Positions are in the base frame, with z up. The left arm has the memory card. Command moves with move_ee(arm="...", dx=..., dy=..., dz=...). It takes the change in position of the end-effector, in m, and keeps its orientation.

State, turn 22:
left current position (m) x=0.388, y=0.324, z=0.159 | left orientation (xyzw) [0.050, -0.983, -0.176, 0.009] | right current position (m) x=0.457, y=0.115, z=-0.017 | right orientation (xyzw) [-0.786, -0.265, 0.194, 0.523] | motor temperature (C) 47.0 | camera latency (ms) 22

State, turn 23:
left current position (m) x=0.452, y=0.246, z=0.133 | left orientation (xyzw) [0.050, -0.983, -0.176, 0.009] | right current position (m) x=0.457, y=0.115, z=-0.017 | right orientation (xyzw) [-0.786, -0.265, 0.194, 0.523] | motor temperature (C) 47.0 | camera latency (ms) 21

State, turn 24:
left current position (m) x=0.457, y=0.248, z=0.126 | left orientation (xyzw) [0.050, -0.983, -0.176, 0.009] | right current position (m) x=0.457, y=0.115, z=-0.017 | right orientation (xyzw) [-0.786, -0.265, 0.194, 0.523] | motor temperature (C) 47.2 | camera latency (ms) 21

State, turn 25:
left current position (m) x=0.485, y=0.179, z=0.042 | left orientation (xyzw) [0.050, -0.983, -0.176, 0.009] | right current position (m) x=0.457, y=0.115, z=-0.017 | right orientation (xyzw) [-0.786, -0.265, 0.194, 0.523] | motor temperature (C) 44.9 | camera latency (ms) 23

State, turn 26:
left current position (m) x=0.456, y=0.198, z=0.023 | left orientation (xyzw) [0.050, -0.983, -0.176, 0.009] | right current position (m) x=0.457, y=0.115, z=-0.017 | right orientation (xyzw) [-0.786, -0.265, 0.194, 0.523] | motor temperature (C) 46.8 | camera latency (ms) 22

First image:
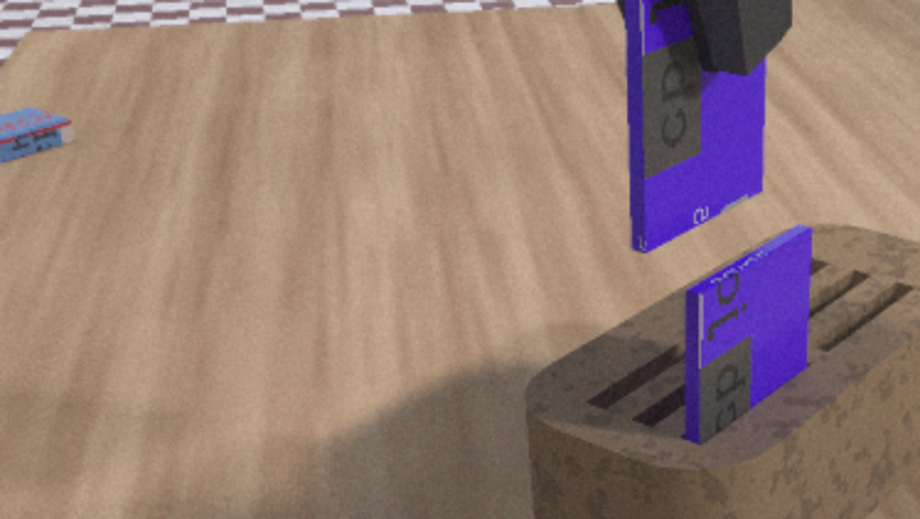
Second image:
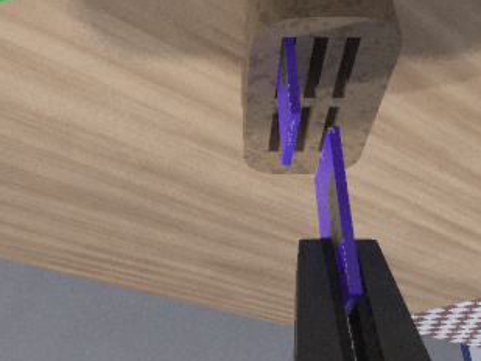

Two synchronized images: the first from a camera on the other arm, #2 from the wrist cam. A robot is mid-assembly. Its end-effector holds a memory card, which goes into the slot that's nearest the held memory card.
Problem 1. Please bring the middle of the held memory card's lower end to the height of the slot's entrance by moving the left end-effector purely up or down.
move_ee(arm="left", dx=0.000, dy=0.000, dz=-0.022)
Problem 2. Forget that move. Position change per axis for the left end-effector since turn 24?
x=-0.001, y=-0.050, z=-0.103
